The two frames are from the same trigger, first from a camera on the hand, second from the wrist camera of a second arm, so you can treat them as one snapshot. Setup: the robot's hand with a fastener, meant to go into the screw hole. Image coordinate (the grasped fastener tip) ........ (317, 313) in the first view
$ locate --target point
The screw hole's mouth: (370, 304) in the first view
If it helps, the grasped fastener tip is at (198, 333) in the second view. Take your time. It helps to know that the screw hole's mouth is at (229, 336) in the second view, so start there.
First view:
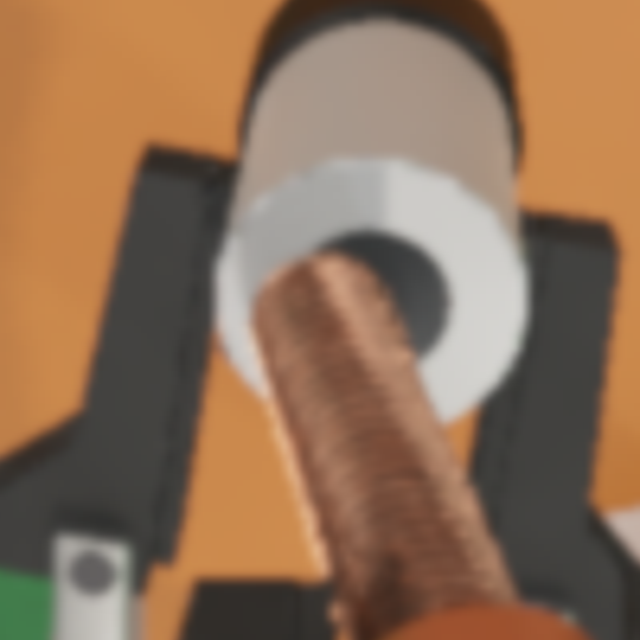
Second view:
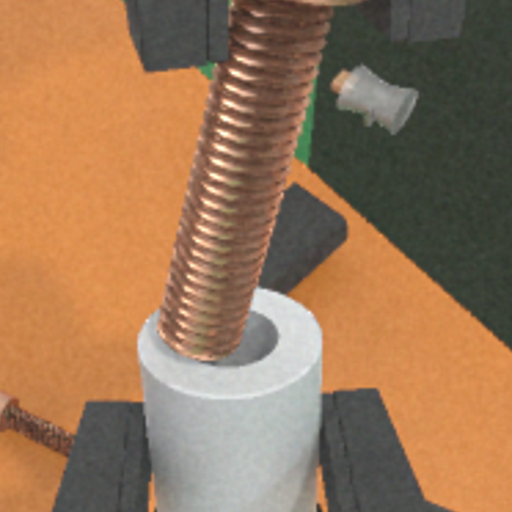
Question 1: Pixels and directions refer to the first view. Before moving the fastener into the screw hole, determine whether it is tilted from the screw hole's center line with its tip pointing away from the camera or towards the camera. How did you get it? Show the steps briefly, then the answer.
Tip at (317, 313)
30 mm back along its center line: (393, 518)
If it were straight, that would be at (298, 488)
The difference has a component of 28.6 px away from the camera
At about 12.29 px/mm, that's 28.6 / 12.29 = 2.3 mm
Its back end leans asin(2.3 / 30) = 4° that way, so its tip points towards the camera
Final answer: Towards
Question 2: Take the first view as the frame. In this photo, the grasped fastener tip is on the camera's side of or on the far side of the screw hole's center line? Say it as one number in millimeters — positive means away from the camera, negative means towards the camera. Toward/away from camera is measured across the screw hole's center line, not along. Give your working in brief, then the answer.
The first view: tip at (317, 313), screw hole at (370, 304)
The second view: tip at (198, 333), screw hole at (229, 336)
Let g be the gap along the axis, d the offset away from the first view's camera, and s the offset to the right in the first view
s ≈ -4.3 mm
In the first view it looks 1.0 mm out along the axis: 0.41 g + 0.91 d + 0.03 s = 1.0
In the second view it looks 0.6 mm out along the axis: 0.79 g - 0.61 d + 0.06 s = 0.6
Solving: g = 1.5 mm, d = 0.6 mm
Final answer: 0.6
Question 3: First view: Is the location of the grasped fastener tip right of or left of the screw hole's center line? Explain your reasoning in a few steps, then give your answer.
Tip at (317, 313), screw hole at (370, 304)
Gap along the axis ≈ 1.5 mm
Pushed straight in, it lands at (318, 305)
Its miss has a component of 52.3 px left
Scale that way ≈ 12.11 px/mm
Offset = 52.3 / 12.11 = 4.3 mm
Final answer: Left
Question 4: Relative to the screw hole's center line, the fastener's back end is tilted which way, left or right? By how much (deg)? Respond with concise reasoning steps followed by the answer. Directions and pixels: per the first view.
Tip at (317, 313)
30 mm back along its center line: (393, 518)
If it were straight, that would be at (298, 488)
The difference has a component of 97.2 px right
At about 14.27 px/mm, that's 97.2 / 14.27 = 6.8 mm
Its back end leans asin(6.8 / 30) = 13° that way, so its tip points left
Final answer: Right, 13°
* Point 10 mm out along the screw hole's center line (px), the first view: (367, 355)
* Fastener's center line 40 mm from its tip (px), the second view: (264, 73)
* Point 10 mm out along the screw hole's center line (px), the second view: (227, 277)
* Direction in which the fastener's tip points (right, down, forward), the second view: [-0.21, 0.87, 0.44]
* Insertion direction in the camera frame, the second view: [0.02, 0.92, 0.40]
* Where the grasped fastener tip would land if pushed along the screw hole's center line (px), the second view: (199, 341)
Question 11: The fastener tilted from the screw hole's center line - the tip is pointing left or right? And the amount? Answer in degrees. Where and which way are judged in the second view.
Left, 13°
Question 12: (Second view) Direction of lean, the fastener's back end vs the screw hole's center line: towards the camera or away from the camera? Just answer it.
Towards
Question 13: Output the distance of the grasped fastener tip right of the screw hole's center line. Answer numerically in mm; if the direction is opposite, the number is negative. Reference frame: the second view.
-4.3
